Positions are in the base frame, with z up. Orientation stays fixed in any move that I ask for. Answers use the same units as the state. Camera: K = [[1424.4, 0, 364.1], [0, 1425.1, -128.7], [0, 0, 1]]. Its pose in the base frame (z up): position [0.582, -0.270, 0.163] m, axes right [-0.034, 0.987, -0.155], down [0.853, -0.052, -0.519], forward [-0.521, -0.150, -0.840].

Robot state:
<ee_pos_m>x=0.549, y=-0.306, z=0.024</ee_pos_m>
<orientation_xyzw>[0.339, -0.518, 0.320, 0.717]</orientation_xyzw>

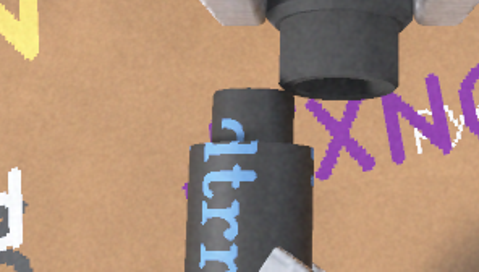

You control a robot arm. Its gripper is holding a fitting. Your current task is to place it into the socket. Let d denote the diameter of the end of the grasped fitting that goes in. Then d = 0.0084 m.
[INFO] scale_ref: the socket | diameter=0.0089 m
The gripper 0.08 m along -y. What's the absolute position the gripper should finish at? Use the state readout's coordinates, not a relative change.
x=0.549, y=-0.386, z=0.024
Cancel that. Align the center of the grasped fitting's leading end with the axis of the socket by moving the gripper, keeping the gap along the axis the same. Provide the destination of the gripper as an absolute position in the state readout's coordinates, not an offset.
x=0.549, y=-0.297, z=0.023
